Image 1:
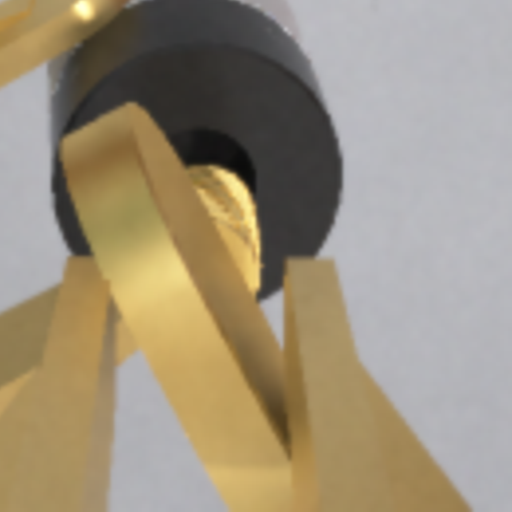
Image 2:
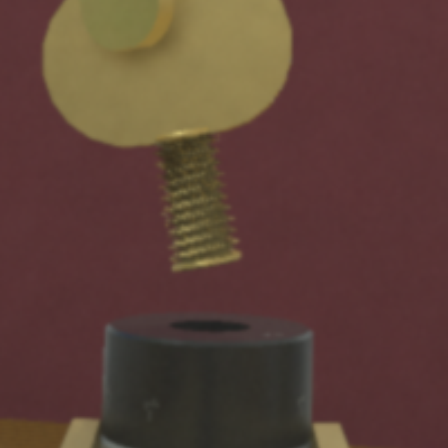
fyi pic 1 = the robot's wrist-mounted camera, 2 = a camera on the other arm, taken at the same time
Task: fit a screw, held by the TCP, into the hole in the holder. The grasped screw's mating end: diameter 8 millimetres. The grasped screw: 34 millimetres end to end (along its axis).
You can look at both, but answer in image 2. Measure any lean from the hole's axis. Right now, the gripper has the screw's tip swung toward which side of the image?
Right

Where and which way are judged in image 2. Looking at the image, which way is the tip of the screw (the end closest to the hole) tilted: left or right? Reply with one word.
right

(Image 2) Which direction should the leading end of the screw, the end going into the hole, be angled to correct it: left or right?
left
